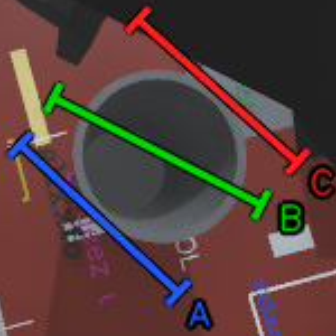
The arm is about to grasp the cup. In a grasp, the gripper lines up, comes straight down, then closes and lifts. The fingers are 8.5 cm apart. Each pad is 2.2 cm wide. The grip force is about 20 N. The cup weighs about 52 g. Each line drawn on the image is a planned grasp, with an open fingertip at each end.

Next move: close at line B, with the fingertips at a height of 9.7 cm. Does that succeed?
No
